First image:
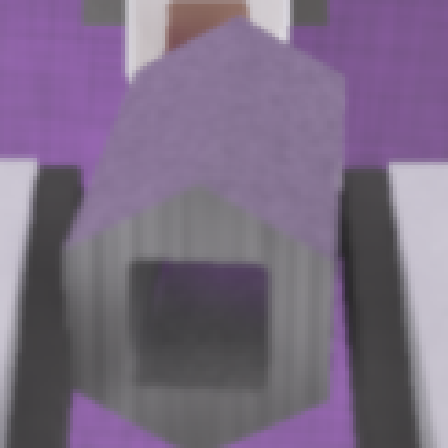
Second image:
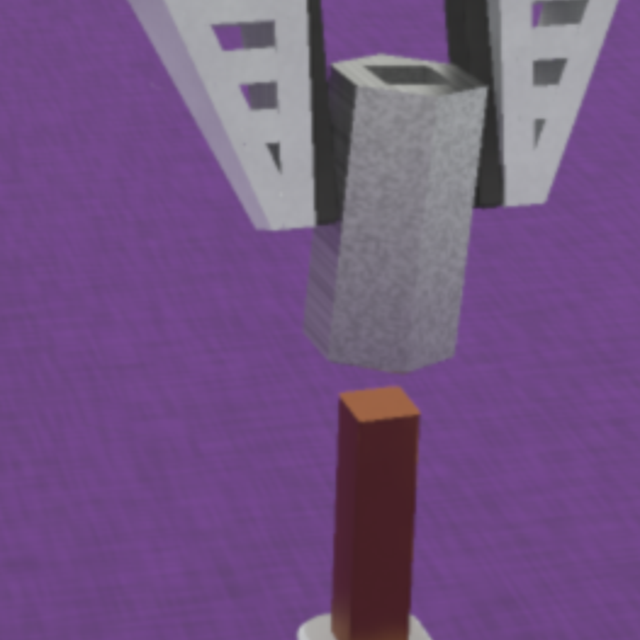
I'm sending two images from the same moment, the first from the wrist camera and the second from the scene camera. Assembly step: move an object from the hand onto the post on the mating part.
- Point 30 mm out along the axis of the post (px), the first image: [211, 329]
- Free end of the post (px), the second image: [379, 403]
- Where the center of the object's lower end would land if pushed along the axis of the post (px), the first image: [236, 92]
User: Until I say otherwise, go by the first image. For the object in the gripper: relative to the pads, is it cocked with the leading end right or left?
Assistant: Right
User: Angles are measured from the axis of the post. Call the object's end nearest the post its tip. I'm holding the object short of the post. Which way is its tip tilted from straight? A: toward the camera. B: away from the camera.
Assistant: A
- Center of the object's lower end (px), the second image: [377, 346]
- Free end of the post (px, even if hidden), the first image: [209, 142]
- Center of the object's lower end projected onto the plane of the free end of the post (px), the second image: [374, 421]
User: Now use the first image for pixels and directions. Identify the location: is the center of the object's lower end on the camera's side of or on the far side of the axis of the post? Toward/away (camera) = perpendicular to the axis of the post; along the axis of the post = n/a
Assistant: Camera's side
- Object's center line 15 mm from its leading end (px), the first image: [218, 227]
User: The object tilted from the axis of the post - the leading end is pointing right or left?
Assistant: Right
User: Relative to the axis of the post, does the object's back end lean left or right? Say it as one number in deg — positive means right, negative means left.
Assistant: -5.4
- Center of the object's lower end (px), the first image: [239, 128]
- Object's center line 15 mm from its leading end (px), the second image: [394, 195]
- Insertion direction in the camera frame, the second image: [-0.03, 0.93, 0.35]
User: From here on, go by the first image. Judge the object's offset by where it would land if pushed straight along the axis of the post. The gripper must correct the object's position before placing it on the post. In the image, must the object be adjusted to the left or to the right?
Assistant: To the left
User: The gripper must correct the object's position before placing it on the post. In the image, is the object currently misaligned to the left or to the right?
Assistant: To the right
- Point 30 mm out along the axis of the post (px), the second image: [392, 112]
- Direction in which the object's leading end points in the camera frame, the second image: [-0.10, 0.96, 0.28]
